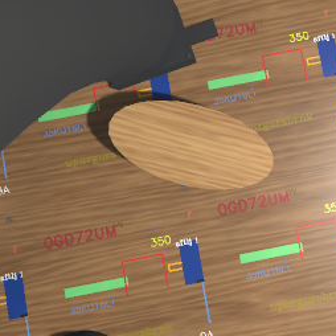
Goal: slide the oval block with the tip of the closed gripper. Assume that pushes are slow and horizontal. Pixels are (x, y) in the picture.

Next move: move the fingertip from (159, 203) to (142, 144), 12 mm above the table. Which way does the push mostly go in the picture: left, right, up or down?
up

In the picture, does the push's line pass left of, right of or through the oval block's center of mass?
Left of it

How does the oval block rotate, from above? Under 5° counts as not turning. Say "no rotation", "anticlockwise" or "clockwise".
clockwise
